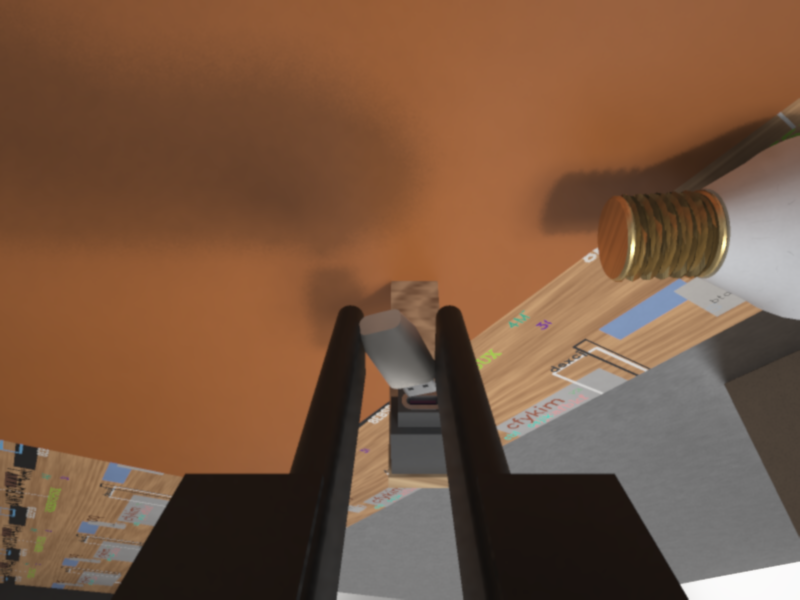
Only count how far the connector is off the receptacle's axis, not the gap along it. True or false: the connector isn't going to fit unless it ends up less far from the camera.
False

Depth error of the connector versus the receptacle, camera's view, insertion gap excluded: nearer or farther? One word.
nearer

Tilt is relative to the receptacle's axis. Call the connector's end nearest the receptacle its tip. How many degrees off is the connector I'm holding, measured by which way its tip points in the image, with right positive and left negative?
21°
